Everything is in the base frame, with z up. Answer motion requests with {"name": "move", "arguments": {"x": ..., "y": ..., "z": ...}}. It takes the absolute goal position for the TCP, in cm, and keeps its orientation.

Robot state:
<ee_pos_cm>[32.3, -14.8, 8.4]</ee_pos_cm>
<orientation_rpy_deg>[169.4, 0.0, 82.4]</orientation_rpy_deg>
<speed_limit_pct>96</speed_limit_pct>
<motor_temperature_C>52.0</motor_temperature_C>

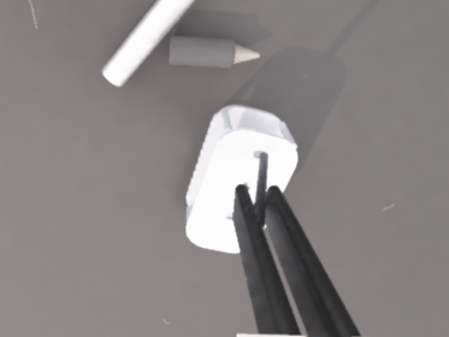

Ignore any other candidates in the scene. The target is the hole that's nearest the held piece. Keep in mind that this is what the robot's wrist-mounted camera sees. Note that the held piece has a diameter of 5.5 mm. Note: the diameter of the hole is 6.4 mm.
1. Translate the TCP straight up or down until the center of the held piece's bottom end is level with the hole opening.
{"name": "move", "arguments": {"x": 32.3, "y": -14.8, "z": 8.2}}

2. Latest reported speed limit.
96%

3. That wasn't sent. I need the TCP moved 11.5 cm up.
{"name": "move", "arguments": {"x": 32.3, "y": -14.8, "z": 19.9}}
